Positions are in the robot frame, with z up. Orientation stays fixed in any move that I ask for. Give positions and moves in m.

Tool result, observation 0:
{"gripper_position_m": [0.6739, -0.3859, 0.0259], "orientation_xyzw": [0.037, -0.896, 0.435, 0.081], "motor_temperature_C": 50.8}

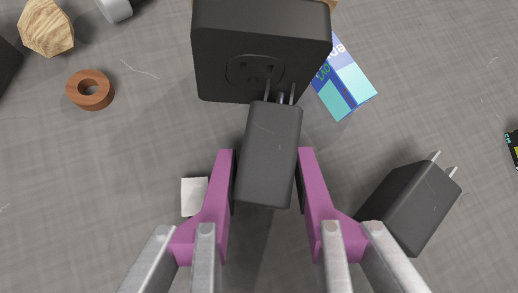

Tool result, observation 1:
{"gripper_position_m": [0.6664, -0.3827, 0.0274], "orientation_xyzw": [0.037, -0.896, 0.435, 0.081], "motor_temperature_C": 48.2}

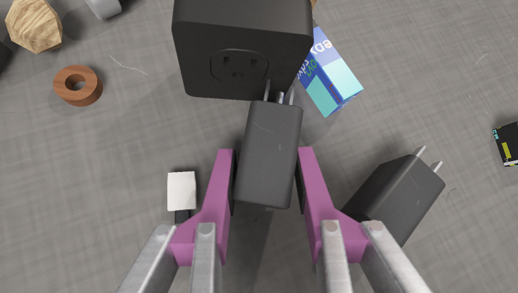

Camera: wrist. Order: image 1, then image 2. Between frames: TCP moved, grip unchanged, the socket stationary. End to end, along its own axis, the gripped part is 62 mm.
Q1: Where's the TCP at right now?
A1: [0.6664, -0.3827, 0.0274]
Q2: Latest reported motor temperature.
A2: 48.2 C
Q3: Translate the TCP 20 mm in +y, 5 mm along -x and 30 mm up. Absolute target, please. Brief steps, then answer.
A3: Now at [0.6664, -0.3827, 0.0274]
Move by [-0.0050, 0.0200, 0.0300]
x: 0.6664 - 0.0050 = 0.6614
y: -0.3827 + 0.0200 = -0.3627
z: 0.0274 + 0.0300 = 0.0574
Answer: [0.6614, -0.3627, 0.0574]
